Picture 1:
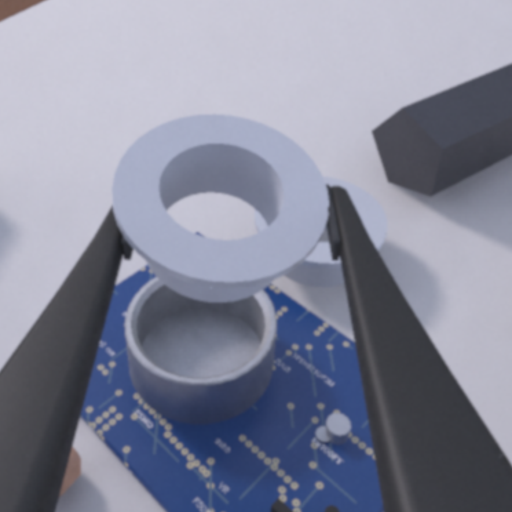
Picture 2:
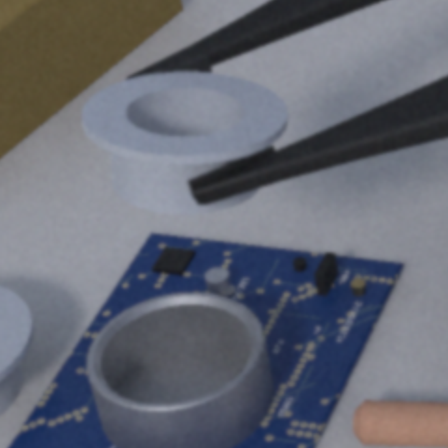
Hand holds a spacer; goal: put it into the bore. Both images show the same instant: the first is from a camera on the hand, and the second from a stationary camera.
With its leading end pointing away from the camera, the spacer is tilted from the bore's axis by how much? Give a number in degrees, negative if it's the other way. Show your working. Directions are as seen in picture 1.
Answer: If it were straight, the spacer would be seen about 47° from end-on
It's seen about 37° from end-on
Its tail end leans 47 - 37 = 10° toward the camera, so its leading end points away from the camera
So: 10
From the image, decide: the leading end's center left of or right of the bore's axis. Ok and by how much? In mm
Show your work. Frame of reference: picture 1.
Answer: Leading end at x=214, y=237, bore at x=201, y=318
Gap along the axis ≈ 39.2 mm
Pushed straight in, it lands at x=214, y=355
Its miss has a component of 12.8 px right
Scale that way ≈ 3.92 px/mm
Offset = 12.8 / 3.92 = 3.3 mm
So: right, 3.3 mm
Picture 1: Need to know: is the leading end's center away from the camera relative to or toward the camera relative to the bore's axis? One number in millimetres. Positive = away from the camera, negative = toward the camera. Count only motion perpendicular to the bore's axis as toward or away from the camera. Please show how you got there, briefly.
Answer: Picture 1: leading end at x=214, y=237, bore at x=201, y=318
Picture 2: leading end at x=187, y=180, bore at x=175, y=348
Let g be the gap along the axis, d the offset away from picture 1's camera, and s the offset to the right in picture 1
s ≈ 3.3 mm
In picture 1 it looks 16.7 mm out along the axis: 0.65 g + 0.76 d - 0.01 s = 16.7
In picture 2 it looks 34.2 mm out along the axis: 0.77 g - 0.16 d + 0.61 s = 34.2
Solving: g = 39.4 mm, d = -11.7 mm
So: -11.7
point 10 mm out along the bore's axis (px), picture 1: x=200, y=291
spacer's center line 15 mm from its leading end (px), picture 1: x=221, y=191
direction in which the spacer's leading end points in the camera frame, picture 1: [-0.10, 0.70, 0.70]
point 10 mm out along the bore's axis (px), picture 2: x=167, y=313
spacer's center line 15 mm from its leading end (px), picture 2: x=185, y=116
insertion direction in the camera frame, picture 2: [0.08, 0.78, 0.62]
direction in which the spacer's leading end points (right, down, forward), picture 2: [-0.05, 0.88, 0.48]
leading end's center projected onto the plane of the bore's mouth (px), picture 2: x=216, y=320
